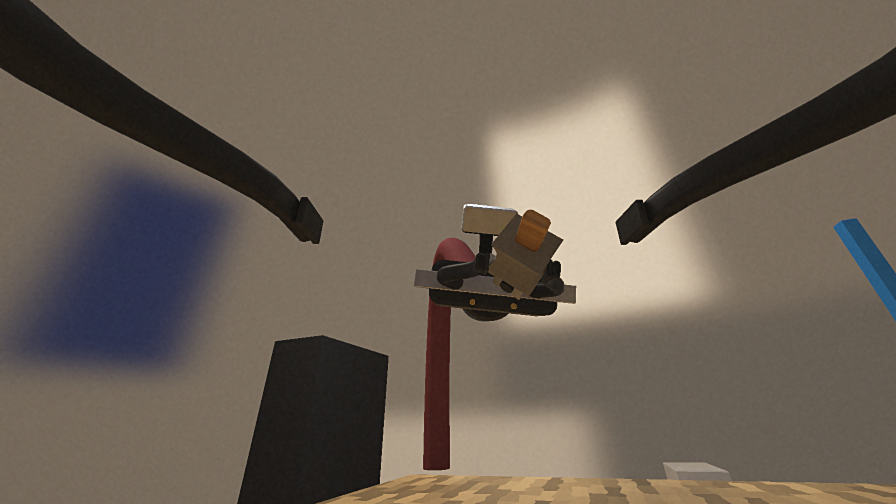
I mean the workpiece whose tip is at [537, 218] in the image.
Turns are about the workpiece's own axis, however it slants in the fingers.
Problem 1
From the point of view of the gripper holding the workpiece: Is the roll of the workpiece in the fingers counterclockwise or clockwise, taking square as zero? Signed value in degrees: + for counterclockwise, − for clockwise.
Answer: +30.7
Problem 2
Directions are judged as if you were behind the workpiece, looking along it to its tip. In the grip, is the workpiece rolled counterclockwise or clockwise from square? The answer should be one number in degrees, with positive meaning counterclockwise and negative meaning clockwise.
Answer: +30.7
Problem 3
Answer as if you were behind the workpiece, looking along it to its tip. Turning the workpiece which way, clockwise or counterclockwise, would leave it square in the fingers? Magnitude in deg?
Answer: Clockwise, 30.7°
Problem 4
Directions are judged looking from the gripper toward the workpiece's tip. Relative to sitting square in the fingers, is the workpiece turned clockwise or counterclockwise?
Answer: Counterclockwise
